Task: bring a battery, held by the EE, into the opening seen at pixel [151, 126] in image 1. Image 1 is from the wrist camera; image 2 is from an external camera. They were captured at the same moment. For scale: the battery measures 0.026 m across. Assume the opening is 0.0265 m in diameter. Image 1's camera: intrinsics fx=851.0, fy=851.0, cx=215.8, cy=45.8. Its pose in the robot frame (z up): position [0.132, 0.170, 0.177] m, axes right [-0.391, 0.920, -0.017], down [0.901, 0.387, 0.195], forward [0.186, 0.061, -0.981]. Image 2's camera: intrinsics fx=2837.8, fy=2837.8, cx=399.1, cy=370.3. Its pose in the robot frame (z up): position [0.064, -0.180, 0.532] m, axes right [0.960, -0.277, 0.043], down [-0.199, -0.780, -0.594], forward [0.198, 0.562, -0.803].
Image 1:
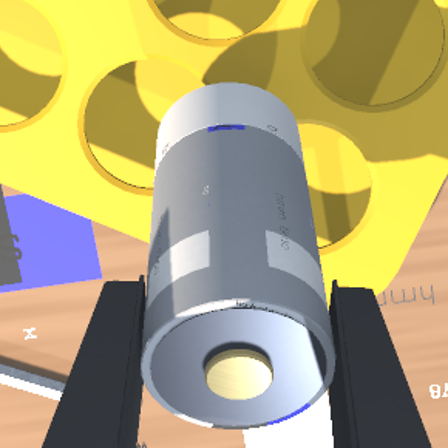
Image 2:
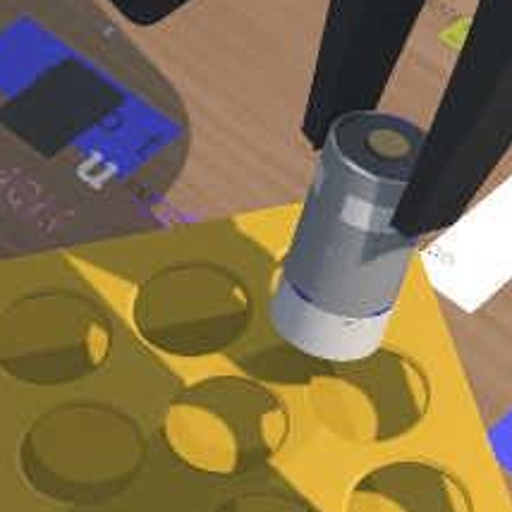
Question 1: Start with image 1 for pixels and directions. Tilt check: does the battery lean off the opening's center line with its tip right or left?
Left

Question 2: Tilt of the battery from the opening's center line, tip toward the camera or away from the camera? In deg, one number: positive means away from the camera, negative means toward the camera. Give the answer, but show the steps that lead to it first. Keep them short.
Tip at (228, 140)
50 mm back along its center line: (238, 370)
If it were straight, that would be at (227, 261)
The difference has a component of 116.7 px away from the camera
At about 7.15 px/mm, that's 116.7 / 7.15 = 16.3 mm
Its tail end leans asin(16.3 / 50) = 19° that way, so its tip points toward the camera
Final answer: -19

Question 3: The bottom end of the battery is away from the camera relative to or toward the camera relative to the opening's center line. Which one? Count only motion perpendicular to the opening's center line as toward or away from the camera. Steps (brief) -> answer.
Image 1: tip at (228, 140), opening at (151, 126)
Image 2: tip at (325, 323), opening at (367, 391)
Let g be the gap along the axis, d the offset away from image 1's camera, and s the offset to the right in image 1
s ≈ 14.8 mm
In image 1 it looks -1.7 mm out along the axis: 0.3 g + 0.94 d - 0.14 s = -1.7
In image 2 it looks 14.7 mm out along the axis: 0.59 g + 0.43 d + 0.69 s = 14.7
Solving: g = 9.5 mm, d = -2.6 mm
Final answer: Toward

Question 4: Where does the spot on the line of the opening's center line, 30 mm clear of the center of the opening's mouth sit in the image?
(133, 180)

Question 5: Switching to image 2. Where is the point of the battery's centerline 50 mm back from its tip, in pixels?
(387, 146)

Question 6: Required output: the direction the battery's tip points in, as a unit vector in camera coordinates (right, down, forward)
[-0.28, 0.74, 0.61]

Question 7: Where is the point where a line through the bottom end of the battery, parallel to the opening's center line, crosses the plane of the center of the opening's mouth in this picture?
(324, 349)

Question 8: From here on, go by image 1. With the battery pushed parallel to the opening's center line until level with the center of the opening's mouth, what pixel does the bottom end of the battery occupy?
(228, 125)

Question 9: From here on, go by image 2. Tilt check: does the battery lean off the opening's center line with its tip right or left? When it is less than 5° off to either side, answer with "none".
Left
